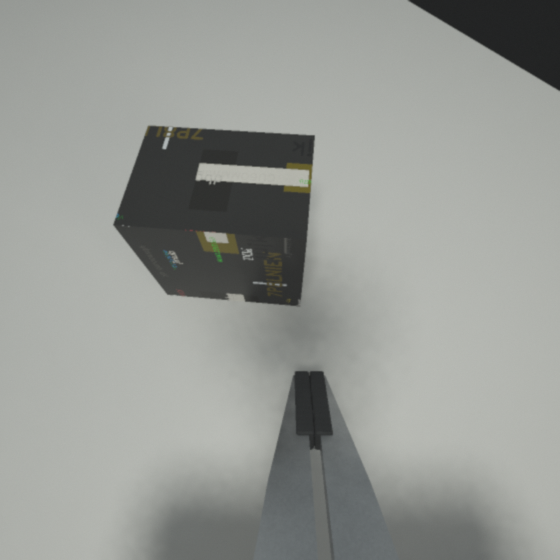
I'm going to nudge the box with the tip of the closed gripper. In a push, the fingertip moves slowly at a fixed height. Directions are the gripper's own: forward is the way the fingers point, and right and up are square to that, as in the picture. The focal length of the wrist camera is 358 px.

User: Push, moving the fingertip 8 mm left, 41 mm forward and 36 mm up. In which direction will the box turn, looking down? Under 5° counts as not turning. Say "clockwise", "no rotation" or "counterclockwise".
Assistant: counterclockwise
